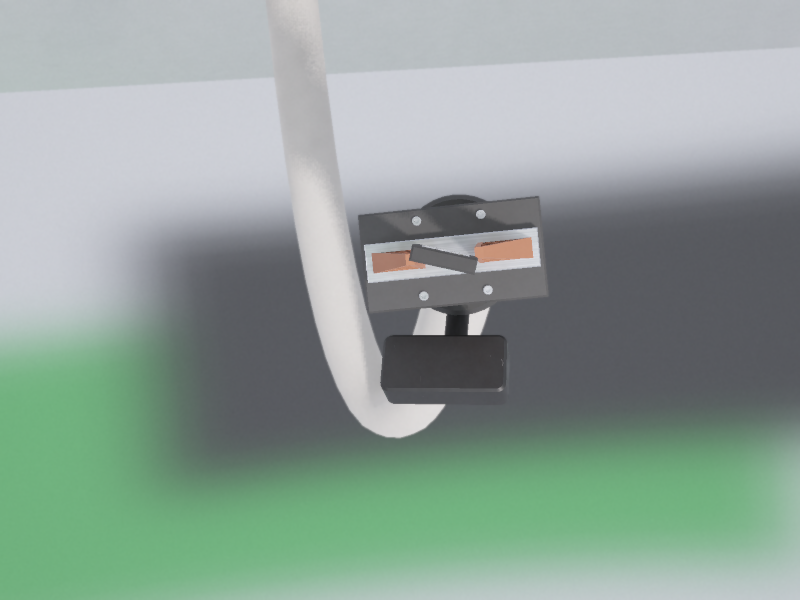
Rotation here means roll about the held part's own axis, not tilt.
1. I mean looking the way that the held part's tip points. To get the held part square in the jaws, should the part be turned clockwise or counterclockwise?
clockwise

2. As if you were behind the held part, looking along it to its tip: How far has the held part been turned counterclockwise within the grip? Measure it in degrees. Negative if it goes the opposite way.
18

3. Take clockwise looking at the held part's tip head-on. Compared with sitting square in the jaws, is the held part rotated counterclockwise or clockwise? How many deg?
clockwise, 18°
